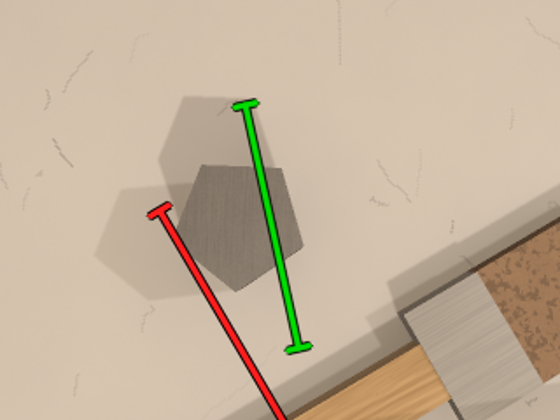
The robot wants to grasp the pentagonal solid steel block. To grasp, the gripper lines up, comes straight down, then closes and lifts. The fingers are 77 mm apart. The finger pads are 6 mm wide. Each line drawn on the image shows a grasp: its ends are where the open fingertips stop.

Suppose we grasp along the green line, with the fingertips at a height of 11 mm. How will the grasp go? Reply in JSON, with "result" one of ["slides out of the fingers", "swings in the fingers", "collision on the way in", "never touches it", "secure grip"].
{"result": "secure grip"}
